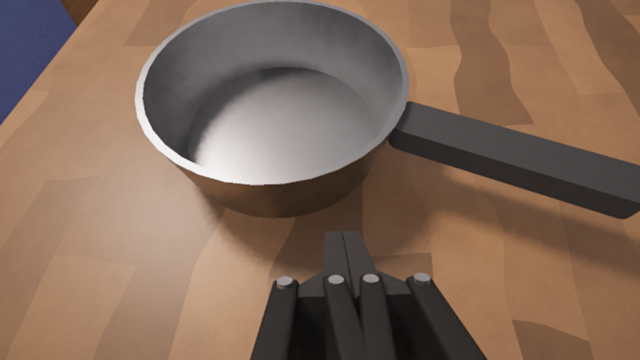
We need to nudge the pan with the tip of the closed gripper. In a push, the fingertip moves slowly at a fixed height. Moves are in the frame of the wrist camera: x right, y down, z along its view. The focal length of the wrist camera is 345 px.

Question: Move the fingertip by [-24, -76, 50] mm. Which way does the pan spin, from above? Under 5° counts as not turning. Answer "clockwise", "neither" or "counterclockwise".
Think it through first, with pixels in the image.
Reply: The push goes from [342, 257] to [293, 101].
In the image, it goes mostly up.
The center of mass is at [291, 116]. Projected to the push's height, it's at [289, 96].
The push's line passes through the center of mass.
Pushing up, through the center of mass, slides it with almost no turn.
Answer: neither

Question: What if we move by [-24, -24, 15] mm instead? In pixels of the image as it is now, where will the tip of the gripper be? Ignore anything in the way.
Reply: [287, 198]
